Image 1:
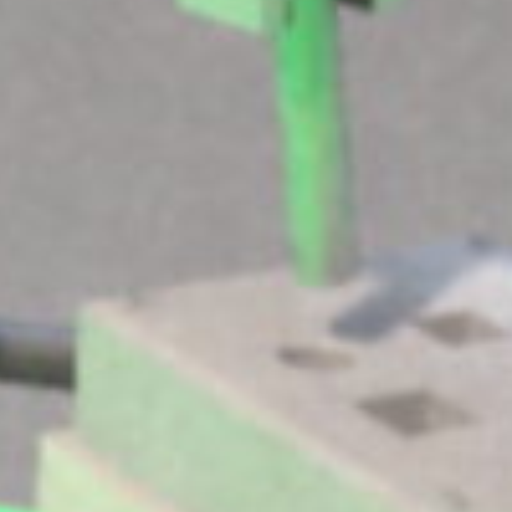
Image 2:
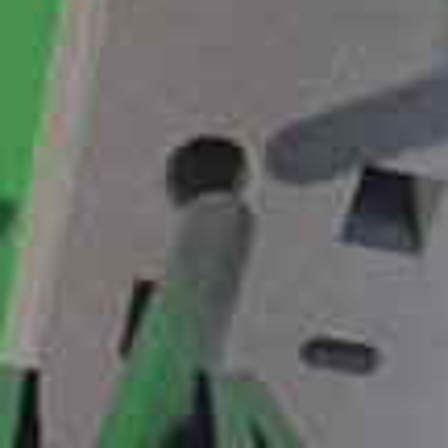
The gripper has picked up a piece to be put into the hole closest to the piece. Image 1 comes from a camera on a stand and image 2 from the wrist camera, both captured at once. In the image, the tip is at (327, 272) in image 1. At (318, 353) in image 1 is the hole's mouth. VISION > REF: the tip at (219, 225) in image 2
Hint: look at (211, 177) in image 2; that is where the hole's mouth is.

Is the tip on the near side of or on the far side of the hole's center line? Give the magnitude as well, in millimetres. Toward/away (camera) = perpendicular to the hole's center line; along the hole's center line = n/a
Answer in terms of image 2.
0.7 mm to the far side
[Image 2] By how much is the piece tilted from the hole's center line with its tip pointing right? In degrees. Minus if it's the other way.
12.5
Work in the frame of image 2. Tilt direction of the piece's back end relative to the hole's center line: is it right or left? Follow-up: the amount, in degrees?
12.5° left
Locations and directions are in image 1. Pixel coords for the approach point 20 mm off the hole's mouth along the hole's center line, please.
(325, 221)
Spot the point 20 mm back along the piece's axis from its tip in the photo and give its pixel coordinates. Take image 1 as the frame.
(316, 147)
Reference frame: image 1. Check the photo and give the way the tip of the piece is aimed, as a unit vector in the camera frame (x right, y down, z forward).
[0.12, 0.93, 0.36]
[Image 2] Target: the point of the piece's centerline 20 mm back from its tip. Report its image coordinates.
(190, 311)
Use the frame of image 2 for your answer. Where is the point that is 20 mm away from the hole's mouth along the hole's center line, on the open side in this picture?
(220, 250)
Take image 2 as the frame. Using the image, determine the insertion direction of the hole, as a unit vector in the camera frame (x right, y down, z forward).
[0.00, -0.52, 0.86]
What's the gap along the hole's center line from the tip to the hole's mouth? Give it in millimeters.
12.4 mm
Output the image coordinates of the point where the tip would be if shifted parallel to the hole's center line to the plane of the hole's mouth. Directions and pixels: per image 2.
(213, 181)
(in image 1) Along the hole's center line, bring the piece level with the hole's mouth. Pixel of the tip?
(323, 354)
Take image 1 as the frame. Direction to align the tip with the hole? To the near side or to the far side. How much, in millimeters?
0.2 mm to the far side
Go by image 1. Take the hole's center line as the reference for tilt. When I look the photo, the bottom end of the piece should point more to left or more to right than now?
left
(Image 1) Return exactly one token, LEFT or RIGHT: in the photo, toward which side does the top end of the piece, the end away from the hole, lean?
LEFT
